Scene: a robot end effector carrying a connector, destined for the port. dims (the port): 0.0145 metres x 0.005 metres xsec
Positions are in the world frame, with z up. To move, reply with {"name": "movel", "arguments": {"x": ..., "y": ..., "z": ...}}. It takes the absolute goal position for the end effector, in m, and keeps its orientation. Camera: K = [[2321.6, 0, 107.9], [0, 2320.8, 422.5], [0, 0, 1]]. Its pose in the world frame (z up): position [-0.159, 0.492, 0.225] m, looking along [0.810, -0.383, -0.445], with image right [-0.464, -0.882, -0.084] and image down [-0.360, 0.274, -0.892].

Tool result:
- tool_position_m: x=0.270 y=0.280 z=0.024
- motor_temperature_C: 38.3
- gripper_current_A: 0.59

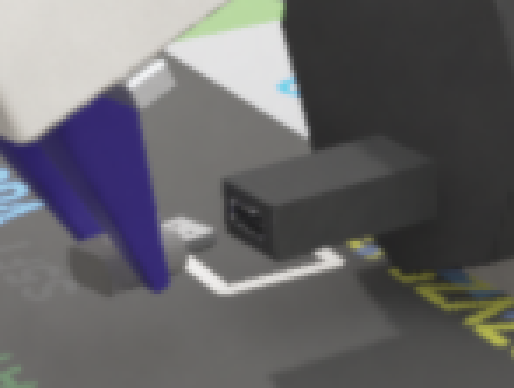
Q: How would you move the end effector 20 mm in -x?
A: {"name": "movel", "arguments": {"x": 0.250, "y": 0.280, "z": 0.024}}
